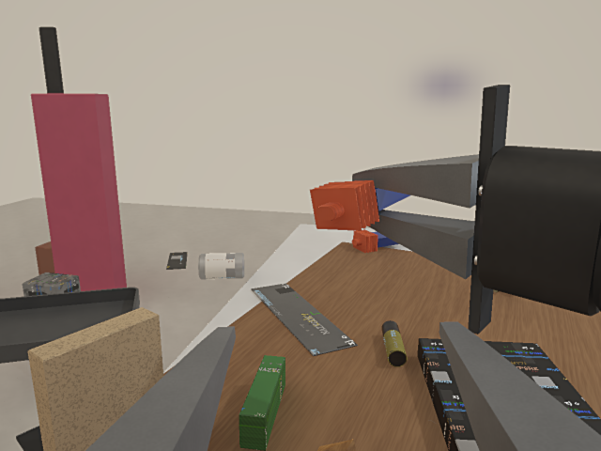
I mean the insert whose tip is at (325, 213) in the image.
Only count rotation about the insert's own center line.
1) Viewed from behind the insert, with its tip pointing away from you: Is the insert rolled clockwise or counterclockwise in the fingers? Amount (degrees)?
9° clockwise
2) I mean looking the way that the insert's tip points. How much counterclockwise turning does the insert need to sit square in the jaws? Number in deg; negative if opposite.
9
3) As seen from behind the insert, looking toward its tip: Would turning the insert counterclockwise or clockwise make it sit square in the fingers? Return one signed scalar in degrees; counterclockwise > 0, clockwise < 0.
9
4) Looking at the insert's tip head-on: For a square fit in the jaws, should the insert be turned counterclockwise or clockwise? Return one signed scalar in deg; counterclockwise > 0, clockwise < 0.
-9
